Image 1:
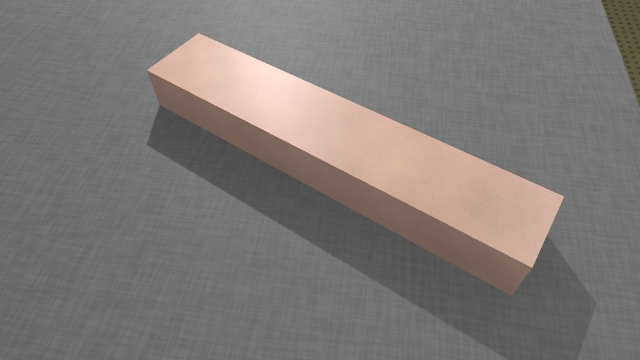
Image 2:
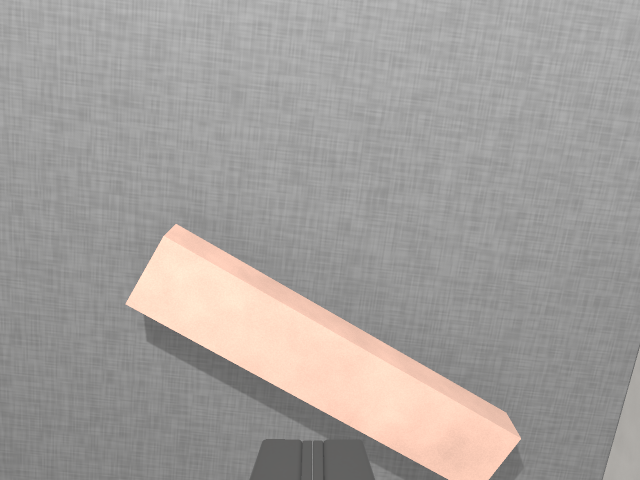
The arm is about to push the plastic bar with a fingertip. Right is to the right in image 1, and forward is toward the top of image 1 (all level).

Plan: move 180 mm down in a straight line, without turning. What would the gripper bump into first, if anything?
Nothing
